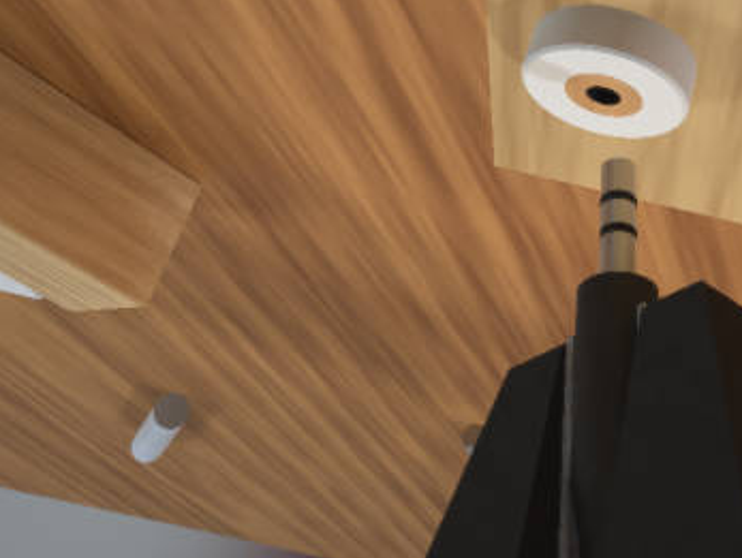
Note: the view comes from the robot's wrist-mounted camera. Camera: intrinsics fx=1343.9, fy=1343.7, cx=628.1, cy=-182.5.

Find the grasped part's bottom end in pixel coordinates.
[618, 163]
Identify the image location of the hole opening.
[603, 95]
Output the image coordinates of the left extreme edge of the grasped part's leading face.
[606, 162]
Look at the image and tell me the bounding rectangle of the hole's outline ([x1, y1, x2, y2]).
[585, 85, 621, 105]
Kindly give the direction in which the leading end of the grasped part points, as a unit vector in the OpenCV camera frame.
[0.00, -0.64, 0.77]
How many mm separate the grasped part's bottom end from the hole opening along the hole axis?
8 mm
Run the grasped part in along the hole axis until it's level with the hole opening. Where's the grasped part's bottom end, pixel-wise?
[635, 96]
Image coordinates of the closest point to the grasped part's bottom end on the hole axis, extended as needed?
[585, 161]
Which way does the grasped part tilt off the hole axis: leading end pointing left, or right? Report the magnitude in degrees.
11° left
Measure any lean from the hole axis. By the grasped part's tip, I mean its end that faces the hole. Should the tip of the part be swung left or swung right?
It should be swung right.
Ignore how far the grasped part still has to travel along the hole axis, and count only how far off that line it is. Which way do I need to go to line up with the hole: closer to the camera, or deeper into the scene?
Deeper into the scene.
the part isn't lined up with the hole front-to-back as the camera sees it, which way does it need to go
back, away from the camera
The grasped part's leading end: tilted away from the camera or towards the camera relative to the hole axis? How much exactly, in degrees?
11° away
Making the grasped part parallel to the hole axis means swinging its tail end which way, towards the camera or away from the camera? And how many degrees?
11° away
